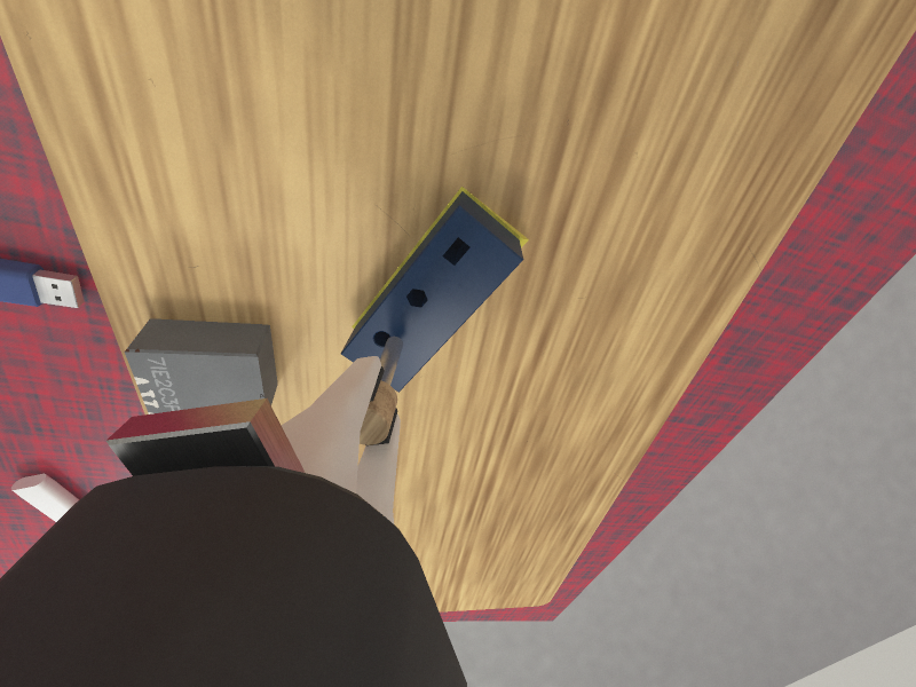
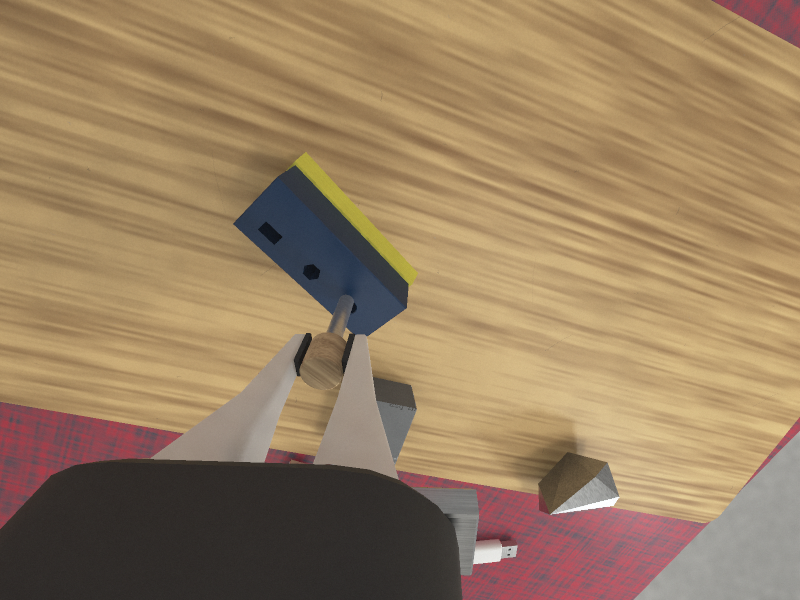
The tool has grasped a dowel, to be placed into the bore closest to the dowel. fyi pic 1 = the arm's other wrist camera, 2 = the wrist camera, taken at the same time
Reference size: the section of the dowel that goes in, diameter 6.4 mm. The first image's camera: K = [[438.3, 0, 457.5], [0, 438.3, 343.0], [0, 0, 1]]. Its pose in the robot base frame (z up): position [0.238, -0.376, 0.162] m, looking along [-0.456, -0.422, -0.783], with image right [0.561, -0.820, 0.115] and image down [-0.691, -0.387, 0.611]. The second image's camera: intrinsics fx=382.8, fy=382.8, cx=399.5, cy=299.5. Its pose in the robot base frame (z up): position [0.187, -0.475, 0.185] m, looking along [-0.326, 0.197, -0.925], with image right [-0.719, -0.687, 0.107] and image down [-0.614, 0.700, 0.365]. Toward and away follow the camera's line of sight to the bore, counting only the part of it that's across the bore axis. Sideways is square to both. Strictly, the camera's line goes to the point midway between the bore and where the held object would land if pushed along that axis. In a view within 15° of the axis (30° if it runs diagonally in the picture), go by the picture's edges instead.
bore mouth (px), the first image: [382, 339]
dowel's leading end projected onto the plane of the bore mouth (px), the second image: [348, 296]
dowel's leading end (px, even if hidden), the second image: [346, 300]
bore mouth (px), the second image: [348, 307]
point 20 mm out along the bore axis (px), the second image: [340, 333]
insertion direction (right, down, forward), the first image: [0.05, -0.50, 0.86]
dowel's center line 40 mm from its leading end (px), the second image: [325, 358]
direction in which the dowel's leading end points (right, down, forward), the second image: [0.06, -0.50, 0.86]
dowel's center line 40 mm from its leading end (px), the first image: [371, 409]
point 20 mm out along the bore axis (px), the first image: [370, 367]
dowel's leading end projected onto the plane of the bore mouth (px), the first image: [397, 337]

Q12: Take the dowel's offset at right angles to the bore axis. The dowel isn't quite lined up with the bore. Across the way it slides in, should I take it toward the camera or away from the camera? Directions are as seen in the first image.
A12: away

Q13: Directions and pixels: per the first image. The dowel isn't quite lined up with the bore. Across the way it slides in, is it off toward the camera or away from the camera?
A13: toward
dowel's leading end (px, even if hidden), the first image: [395, 342]
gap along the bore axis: 4 mm
